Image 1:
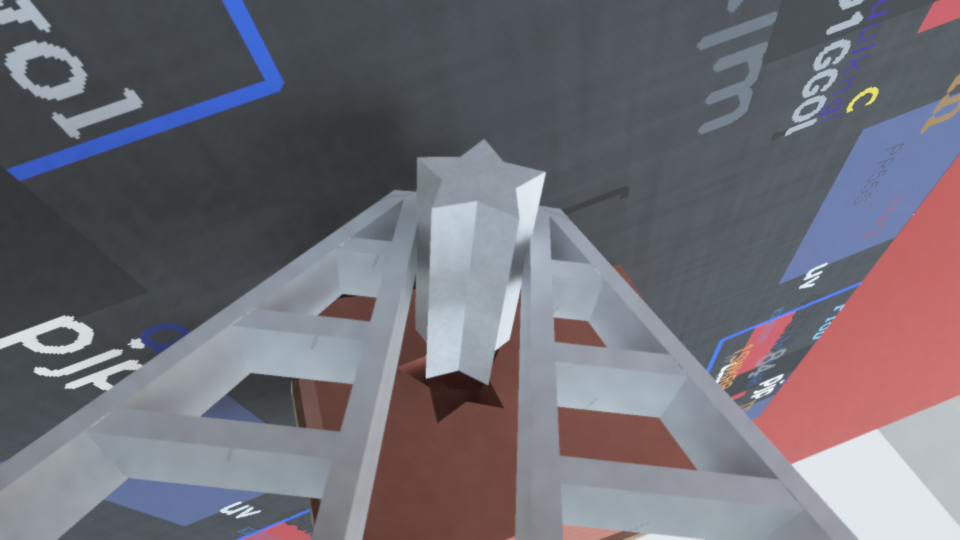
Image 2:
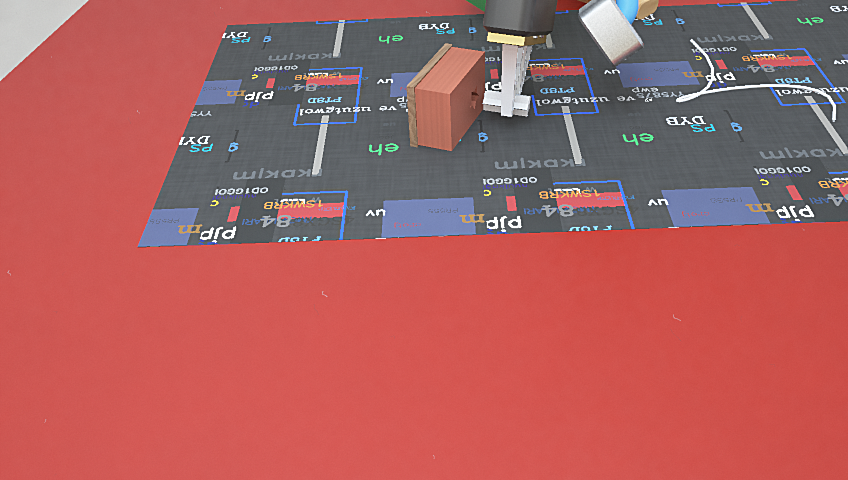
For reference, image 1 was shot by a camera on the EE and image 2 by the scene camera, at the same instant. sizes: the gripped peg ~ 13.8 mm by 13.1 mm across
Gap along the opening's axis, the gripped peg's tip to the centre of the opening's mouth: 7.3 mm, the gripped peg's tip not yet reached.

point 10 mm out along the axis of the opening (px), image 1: (470, 334)
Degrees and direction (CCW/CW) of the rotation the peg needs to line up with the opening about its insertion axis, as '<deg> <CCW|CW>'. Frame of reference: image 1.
24.5 CCW
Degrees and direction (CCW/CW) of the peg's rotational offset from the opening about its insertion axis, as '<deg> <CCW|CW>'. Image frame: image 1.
24.5 CW
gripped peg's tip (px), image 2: (484, 99)
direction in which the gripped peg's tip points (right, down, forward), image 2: [-0.96, -0.17, 0.20]
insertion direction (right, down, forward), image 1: [-0.23, 0.66, 0.71]
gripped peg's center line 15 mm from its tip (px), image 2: (506, 102)
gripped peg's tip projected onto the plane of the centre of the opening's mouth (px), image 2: (474, 97)
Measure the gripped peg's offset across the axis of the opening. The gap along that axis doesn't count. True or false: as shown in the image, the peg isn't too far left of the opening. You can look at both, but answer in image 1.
False
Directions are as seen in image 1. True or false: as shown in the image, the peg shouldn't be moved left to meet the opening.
True
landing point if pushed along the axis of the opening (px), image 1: (450, 373)
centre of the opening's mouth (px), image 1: (455, 373)
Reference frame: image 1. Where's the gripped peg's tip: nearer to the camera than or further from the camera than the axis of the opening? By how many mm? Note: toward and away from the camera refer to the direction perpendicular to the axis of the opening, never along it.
0.5 mm nearer
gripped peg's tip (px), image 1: (461, 346)
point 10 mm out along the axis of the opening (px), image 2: (488, 100)
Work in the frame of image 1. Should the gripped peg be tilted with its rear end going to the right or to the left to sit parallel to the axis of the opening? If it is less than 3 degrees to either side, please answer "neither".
right
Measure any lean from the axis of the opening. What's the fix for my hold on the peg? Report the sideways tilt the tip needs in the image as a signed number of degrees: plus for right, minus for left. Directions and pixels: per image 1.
-8.4°
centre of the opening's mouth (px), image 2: (474, 98)
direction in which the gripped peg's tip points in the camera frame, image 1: [-0.09, 0.69, 0.72]
